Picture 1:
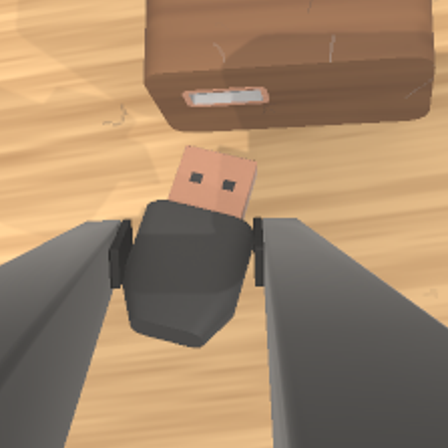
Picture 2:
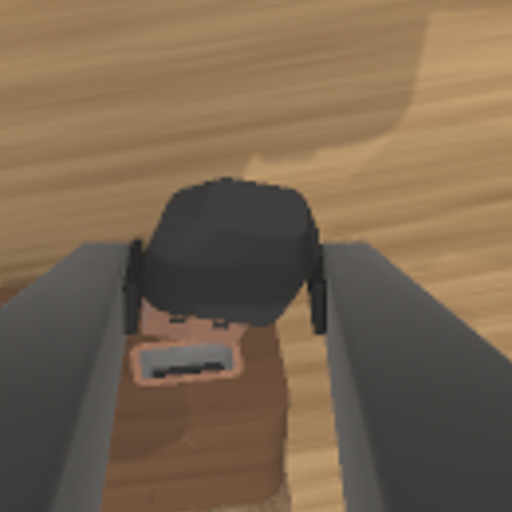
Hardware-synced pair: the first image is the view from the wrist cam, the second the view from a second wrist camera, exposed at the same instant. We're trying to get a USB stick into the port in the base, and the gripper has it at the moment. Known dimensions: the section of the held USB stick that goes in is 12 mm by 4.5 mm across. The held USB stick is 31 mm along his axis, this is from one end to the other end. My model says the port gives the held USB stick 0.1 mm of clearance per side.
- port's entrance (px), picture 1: (226, 97)
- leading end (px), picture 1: (222, 159)
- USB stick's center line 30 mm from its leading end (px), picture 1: (168, 326)
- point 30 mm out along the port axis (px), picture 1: (225, 269)
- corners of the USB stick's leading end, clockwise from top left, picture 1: (186, 143), (258, 160), (257, 175), (187, 158)
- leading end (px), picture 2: (188, 324)
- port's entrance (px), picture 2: (186, 360)
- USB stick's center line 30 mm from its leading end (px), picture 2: (254, 213)
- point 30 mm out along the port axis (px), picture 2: (183, 208)
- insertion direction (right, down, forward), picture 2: [-0.01, 0.64, 0.77]
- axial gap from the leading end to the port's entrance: 12.6 mm
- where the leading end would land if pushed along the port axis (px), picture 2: (189, 383)
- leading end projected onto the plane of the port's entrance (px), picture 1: (222, 87)
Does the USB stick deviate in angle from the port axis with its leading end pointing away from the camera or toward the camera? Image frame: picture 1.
away
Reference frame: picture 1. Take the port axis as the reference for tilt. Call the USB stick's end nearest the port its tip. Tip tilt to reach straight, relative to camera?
13° toward the camera.
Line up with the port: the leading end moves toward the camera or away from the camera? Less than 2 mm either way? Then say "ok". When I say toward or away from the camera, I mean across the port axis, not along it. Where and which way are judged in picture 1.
away
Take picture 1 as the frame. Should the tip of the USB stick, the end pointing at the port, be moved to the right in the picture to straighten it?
No
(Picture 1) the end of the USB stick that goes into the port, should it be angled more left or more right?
left
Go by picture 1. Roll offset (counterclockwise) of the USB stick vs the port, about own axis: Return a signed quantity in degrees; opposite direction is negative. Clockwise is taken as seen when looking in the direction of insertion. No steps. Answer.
-8
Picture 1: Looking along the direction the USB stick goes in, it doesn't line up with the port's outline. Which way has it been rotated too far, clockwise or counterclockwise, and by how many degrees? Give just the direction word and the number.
clockwise 8
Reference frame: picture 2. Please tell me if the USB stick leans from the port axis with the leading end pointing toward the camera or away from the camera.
away
